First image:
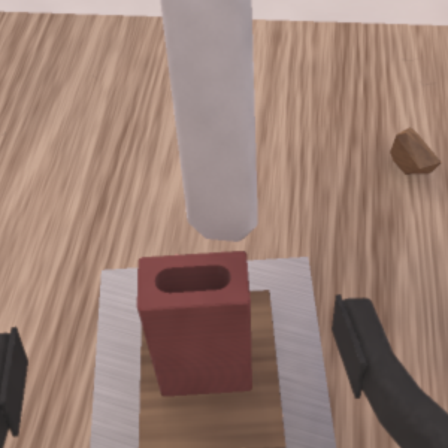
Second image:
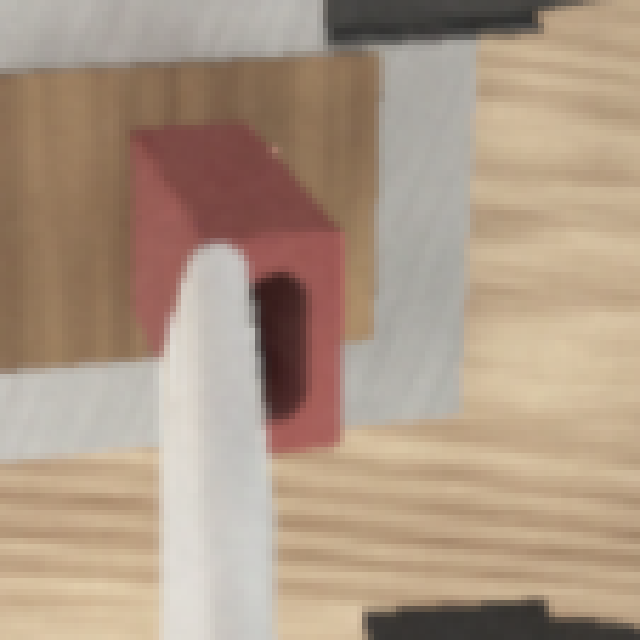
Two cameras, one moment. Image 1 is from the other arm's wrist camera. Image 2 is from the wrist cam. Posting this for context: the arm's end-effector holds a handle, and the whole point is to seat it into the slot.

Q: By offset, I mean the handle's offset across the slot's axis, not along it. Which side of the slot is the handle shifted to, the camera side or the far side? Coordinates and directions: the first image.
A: The far side, 8.1 mm.
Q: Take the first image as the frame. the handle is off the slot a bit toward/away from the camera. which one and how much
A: away, 8.1 mm
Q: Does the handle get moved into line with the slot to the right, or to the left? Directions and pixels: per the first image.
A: left
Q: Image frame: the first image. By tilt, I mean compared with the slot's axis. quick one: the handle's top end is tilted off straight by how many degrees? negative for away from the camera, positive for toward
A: -11°
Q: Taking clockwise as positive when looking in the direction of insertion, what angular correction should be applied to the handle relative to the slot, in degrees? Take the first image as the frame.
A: -15°
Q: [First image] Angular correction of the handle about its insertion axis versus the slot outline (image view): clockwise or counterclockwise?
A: counterclockwise
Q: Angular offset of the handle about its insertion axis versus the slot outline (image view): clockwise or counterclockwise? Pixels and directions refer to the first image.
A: clockwise
